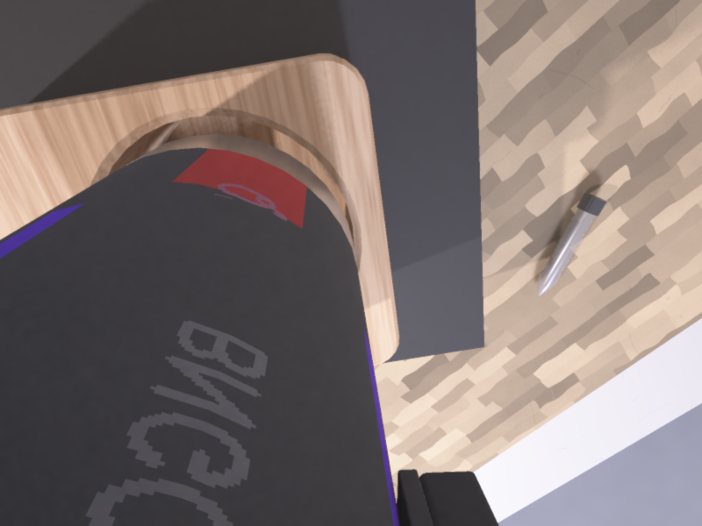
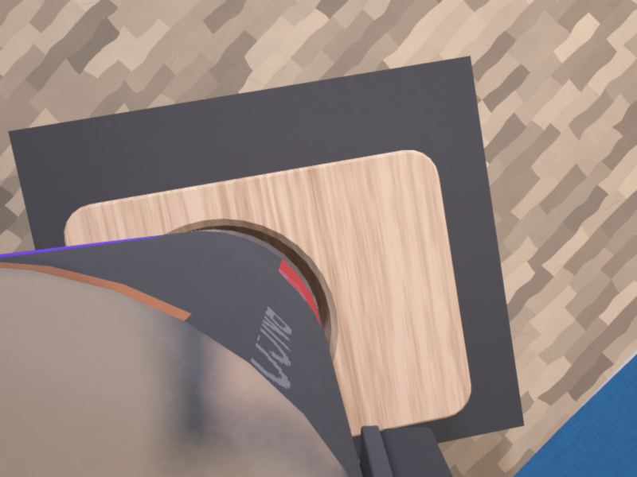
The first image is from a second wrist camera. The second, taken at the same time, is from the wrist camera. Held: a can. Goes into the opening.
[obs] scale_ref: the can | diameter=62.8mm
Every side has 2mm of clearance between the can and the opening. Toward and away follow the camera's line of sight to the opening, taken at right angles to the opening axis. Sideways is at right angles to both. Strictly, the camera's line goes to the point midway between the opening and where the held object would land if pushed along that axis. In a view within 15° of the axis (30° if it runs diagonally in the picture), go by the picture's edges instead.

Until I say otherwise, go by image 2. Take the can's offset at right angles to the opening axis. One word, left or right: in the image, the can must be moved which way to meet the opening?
right
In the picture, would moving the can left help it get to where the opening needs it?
No
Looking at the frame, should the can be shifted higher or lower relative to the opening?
Lower
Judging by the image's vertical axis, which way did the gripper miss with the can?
Up
